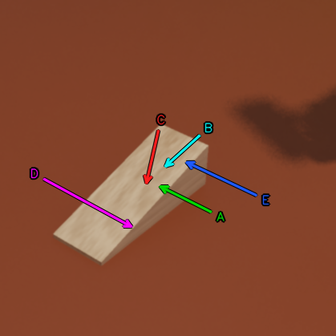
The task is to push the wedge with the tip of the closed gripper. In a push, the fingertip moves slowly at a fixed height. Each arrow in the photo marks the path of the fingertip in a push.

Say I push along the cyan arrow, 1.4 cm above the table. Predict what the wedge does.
It slides along with almost no turn.
